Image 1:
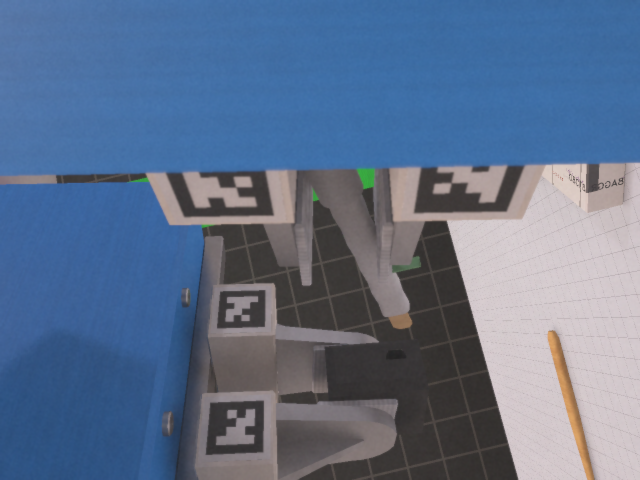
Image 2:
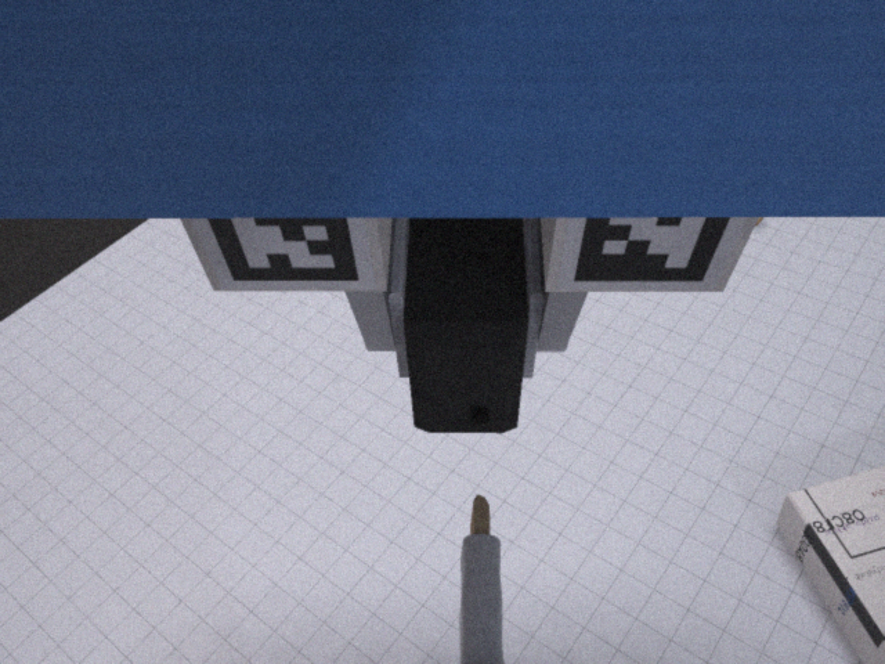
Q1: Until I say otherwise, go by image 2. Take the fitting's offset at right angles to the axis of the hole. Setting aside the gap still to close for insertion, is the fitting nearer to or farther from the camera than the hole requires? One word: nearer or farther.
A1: farther
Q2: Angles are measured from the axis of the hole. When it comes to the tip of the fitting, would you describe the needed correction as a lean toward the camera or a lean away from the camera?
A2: Toward
